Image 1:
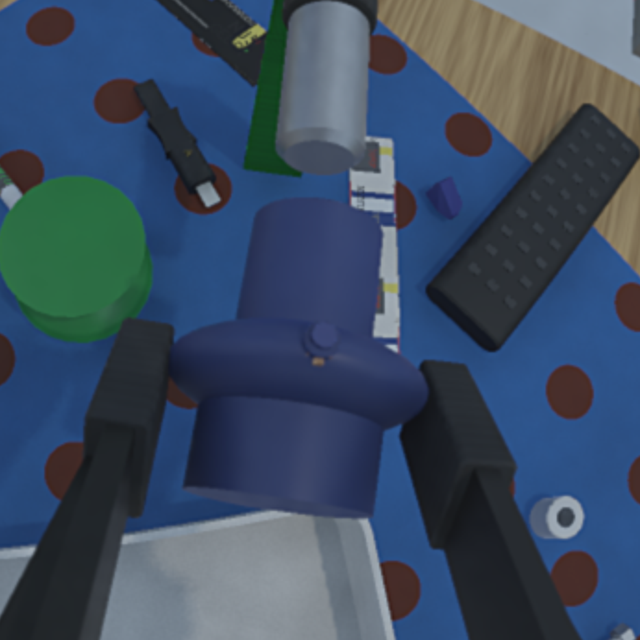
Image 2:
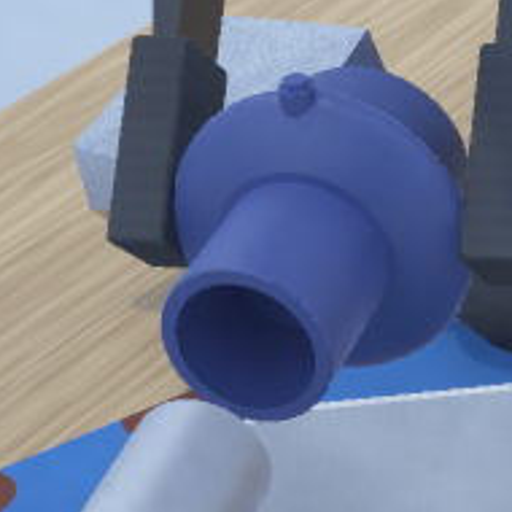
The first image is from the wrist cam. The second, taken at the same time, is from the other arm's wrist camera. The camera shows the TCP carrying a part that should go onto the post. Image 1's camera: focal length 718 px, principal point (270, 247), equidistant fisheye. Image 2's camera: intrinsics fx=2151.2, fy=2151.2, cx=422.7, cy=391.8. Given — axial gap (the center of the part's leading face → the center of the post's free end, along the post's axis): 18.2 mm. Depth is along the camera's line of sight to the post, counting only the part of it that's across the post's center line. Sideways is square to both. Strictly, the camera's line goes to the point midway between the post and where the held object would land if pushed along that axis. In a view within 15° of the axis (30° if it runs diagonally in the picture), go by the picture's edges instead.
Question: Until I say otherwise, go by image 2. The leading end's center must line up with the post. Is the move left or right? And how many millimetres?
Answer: right, 3.0 mm

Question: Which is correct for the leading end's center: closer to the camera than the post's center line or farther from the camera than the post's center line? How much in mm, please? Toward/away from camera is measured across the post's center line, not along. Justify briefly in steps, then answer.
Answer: Image 2: leading end at (244, 347), post at (207, 452)
Image 1: leading end at (318, 228), post at (319, 158)
Let g be the gap along the axis, d the offset away from image 2's camera, and s the offset to the right in image 2
s ≈ -3.0 mm
In image 2 it looks 14.9 mm out along the axis: 0.64 g - 0.77 d - 0.01 s = 14.9
In image 1 it looks 13.5 mm out along the axis: 0.88 g + 0.44 d + 0.21 s = 13.5
Solving: g = 18.2 mm, d = -4.2 mm
So: closer, 4.2 mm

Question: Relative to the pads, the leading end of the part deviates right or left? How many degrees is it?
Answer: left, 2 degrees

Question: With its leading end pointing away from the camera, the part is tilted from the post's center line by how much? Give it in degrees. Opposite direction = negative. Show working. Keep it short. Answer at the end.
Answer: Leading end at (244, 347)
50 mm back along its center line: (364, 169)
If it were straight, that would be at (346, 182)
The difference has a component of 20.7 px closer to the camera
At about 5.52 px/mm, that's 20.7 / 5.52 = 3.8 mm
Its tail end leans asin(3.8 / 50) = 4° that way, so its leading end points farther from the camera
So: 4

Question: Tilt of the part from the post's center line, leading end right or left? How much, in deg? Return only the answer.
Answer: left, 1 degree
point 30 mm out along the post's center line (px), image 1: (308, 294)
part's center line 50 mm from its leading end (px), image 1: (279, 489)
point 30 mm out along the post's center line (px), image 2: (276, 336)
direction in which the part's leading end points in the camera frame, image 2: [-0.30, 0.57, -0.77]
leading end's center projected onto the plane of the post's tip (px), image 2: (200, 419)
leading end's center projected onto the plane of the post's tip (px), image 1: (324, 146)

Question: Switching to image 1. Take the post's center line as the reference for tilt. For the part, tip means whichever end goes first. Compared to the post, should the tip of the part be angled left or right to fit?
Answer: Left.

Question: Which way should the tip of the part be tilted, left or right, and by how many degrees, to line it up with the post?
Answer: Left, 3 degrees
